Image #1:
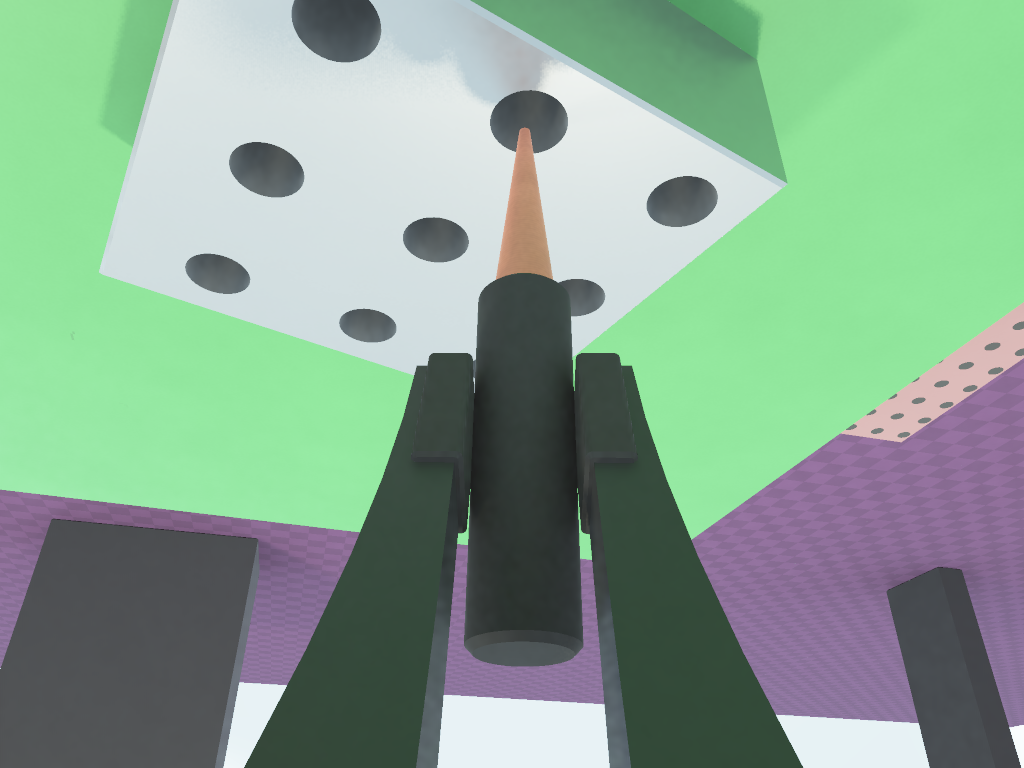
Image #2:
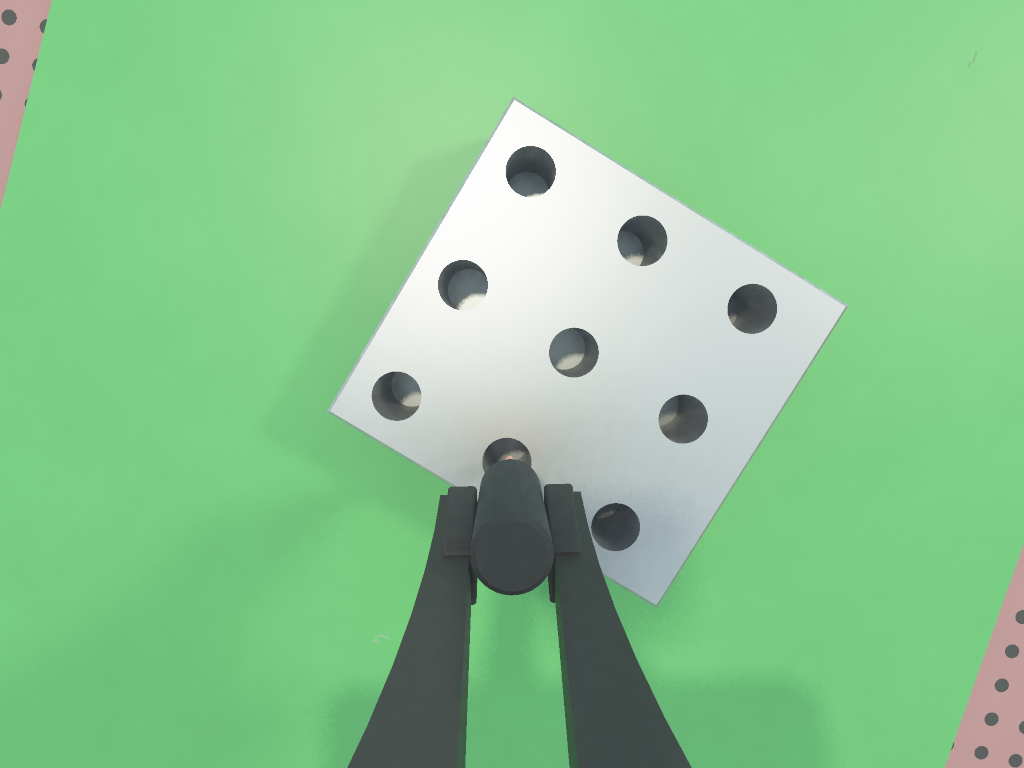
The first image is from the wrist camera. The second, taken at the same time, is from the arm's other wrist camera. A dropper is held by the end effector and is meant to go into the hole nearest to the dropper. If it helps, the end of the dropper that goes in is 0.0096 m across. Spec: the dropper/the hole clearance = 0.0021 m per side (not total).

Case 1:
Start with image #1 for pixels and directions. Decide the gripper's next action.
It's lined up and straight, so slide it straight in.
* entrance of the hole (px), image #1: (529, 123)
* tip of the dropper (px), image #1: (524, 132)
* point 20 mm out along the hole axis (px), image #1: (529, 205)
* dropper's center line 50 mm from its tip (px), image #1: (524, 366)
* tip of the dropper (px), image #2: (509, 459)
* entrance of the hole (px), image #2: (506, 462)
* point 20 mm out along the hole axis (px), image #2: (507, 476)
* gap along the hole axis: 1.1 mm
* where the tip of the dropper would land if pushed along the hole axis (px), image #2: (509, 458)
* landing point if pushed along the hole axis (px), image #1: (524, 127)
